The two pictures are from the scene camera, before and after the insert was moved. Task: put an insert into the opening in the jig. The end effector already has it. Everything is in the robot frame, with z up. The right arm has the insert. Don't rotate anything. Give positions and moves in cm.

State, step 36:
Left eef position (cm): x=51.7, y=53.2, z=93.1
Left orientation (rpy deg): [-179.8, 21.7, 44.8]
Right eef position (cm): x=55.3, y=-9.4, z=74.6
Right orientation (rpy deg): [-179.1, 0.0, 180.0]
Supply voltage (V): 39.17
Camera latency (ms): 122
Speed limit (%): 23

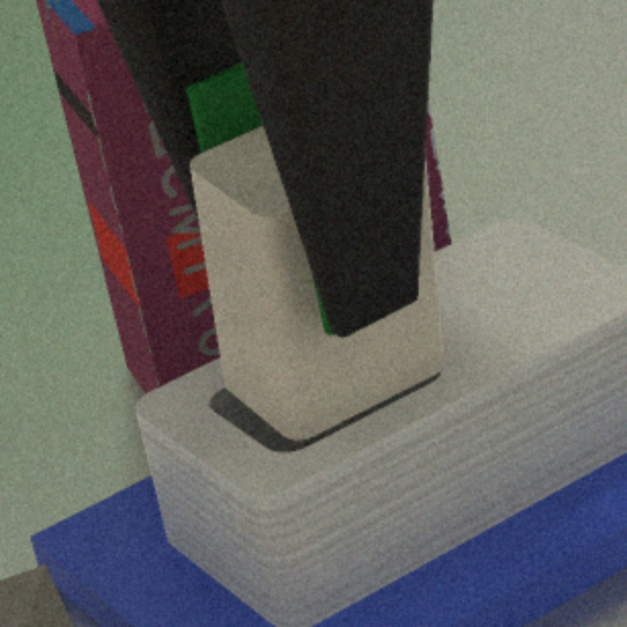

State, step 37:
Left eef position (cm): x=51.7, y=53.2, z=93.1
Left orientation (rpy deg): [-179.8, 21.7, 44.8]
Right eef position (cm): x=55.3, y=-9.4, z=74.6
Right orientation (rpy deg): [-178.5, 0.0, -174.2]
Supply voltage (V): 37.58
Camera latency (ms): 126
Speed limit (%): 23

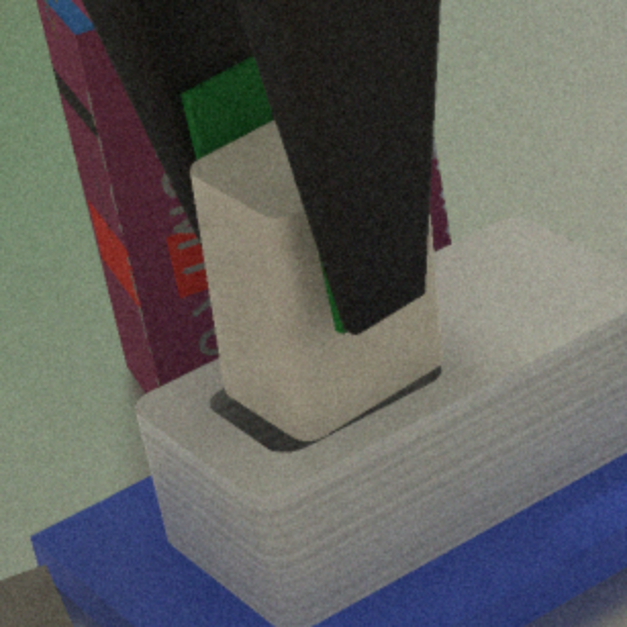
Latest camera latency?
126 ms
